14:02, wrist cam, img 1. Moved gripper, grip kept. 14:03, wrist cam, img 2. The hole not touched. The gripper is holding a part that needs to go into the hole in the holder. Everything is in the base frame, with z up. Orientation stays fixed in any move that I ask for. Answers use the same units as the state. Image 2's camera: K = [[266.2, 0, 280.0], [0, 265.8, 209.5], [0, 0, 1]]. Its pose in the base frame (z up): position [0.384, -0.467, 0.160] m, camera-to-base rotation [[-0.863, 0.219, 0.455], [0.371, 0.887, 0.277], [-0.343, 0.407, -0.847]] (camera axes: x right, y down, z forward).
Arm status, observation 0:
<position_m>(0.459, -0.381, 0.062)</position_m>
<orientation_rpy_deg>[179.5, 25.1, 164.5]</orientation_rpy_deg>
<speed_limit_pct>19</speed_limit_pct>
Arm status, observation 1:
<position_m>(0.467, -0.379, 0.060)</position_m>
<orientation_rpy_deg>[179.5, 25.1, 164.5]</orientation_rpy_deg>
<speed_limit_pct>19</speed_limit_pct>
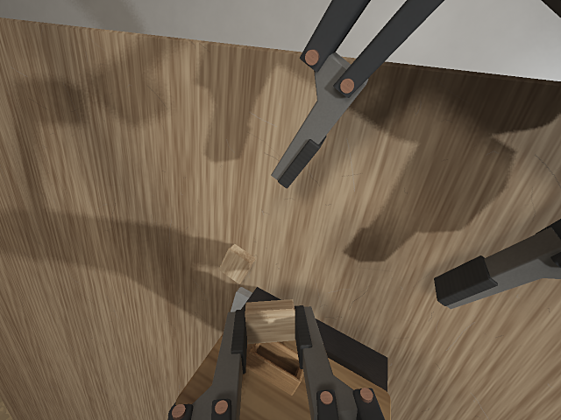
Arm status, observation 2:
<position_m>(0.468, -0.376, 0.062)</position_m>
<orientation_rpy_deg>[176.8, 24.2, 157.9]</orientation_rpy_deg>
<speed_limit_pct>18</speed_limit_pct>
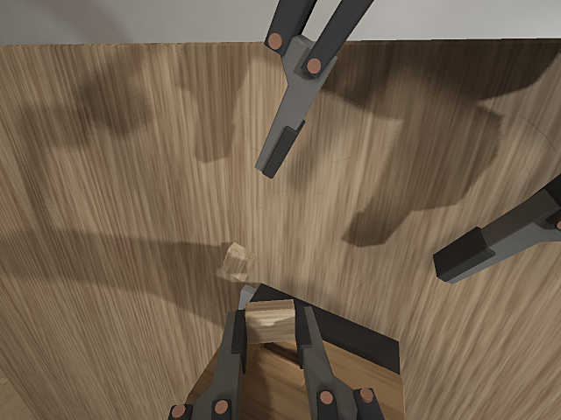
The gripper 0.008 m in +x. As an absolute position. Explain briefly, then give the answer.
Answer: Now at (0.468, -0.376, 0.062)
Move by (0.008, 0.000, 0.000)
x: 0.468 + 0.008 = 0.476
y: -0.376 + 0.000 = -0.376
z: 0.062 + 0.000 = 0.062
=> (0.476, -0.376, 0.062)
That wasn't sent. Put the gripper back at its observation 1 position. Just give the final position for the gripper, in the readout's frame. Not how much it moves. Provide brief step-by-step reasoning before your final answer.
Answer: Now at (0.468, -0.376, 0.062)
Move by (-0.001, -0.003, -0.002)
x: 0.468 - 0.001 = 0.467
y: -0.376 - 0.003 = -0.379
z: 0.062 - 0.002 = 0.060
=> (0.467, -0.379, 0.060)
